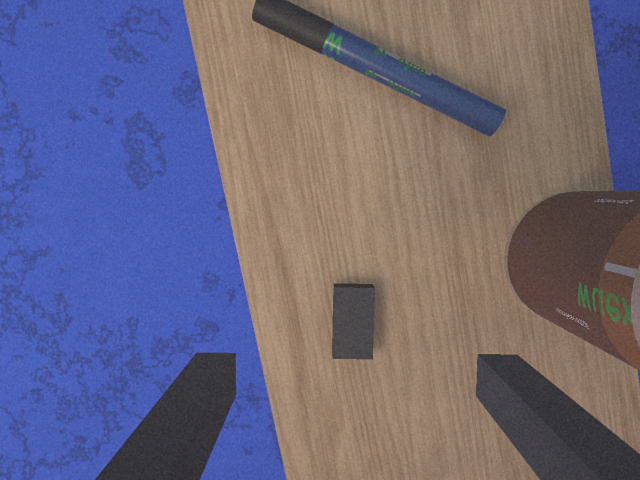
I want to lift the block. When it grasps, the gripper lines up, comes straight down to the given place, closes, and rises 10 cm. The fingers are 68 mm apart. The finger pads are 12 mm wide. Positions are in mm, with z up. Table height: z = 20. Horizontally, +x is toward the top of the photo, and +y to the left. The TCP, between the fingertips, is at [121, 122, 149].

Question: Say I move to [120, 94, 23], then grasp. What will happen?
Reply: It slips out as the fingers close.
